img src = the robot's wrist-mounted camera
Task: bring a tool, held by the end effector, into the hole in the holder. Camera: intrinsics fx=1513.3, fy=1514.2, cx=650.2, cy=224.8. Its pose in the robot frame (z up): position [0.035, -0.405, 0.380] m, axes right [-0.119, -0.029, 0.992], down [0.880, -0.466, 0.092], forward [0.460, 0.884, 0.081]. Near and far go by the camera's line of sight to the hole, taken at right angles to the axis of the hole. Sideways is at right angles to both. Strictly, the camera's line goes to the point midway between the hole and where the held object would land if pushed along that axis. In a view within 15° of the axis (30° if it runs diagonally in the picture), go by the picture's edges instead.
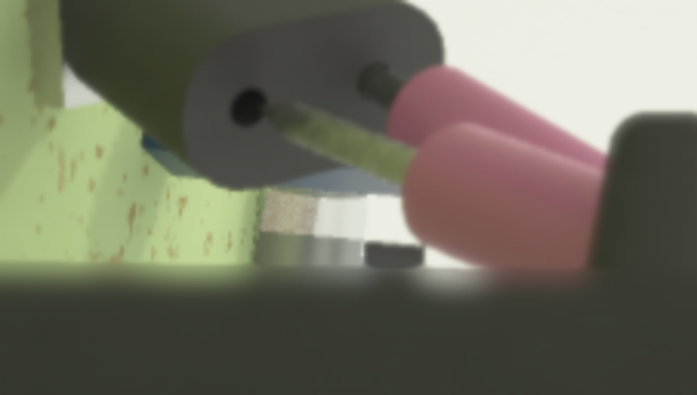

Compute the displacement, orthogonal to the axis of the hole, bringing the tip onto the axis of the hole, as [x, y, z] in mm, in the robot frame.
[-0.1, -0.9, -1.0]
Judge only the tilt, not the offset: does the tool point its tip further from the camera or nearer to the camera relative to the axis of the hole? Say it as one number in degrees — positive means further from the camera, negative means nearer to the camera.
4.6
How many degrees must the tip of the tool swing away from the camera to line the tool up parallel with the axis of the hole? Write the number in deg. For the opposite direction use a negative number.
-4.6
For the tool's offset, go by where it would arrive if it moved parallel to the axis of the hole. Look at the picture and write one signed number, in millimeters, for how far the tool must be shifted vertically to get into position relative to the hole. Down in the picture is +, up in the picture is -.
+0.8 mm
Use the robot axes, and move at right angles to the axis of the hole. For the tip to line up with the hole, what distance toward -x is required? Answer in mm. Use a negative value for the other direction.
0.1
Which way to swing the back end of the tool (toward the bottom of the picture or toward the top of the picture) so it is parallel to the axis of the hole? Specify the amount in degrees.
down, 7.0°
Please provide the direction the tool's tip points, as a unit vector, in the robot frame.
[0.14, 0.73, -0.67]
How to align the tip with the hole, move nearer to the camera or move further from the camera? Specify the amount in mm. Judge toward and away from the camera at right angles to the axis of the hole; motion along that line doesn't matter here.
nearer, 1.0 mm
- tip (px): (262, 108)
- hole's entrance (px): (248, 107)
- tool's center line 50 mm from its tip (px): (573, 237)
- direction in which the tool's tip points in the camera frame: [-0.71, -0.27, 0.65]
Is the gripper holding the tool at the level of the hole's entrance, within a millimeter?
yes
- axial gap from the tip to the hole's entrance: 0.5 mm
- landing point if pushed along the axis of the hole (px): (259, 106)
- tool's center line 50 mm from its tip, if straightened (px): (560, 314)
